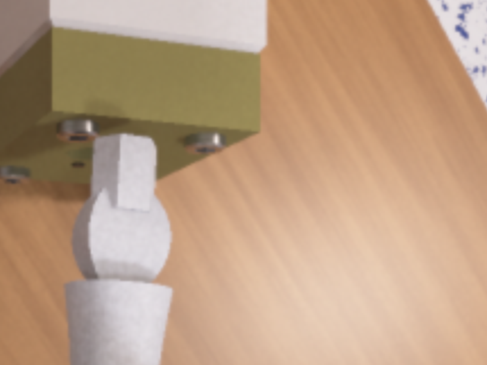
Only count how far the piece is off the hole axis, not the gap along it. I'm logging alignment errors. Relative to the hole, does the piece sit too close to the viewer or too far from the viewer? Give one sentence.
It sits too close to the viewer.
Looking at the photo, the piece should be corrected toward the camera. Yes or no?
No
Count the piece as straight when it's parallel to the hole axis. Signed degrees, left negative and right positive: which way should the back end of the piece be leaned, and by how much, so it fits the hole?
+3°
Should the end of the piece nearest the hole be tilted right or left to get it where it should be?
left
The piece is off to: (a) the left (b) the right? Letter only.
b
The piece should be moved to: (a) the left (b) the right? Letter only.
a
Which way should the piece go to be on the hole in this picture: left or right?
left
